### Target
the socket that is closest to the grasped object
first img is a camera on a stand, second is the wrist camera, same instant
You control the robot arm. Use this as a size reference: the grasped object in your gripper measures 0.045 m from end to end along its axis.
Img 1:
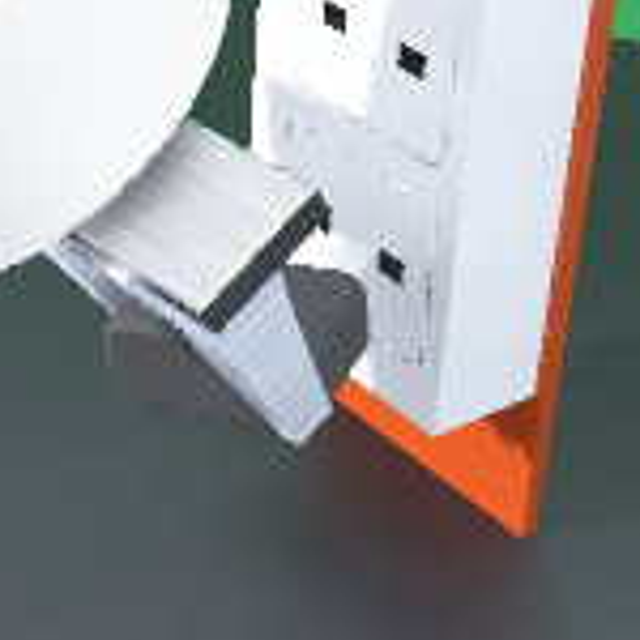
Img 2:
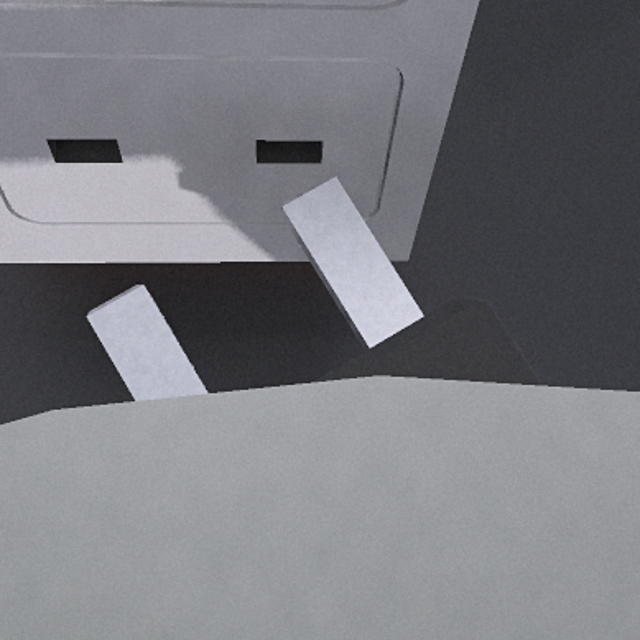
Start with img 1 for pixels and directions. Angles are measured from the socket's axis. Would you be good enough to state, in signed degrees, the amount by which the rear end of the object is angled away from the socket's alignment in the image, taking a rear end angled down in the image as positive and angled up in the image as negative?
+21.5°

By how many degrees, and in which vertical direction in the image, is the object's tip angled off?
21.5° up

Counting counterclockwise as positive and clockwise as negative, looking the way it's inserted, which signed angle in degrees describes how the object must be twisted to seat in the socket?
-5.5°

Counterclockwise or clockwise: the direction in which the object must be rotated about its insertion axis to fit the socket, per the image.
clockwise

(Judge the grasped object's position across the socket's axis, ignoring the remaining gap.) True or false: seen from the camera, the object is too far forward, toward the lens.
True

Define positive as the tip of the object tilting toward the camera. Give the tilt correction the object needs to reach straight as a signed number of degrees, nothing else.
21.1

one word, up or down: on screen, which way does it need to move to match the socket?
down

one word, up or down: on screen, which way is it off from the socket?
up

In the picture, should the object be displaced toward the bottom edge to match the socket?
Yes
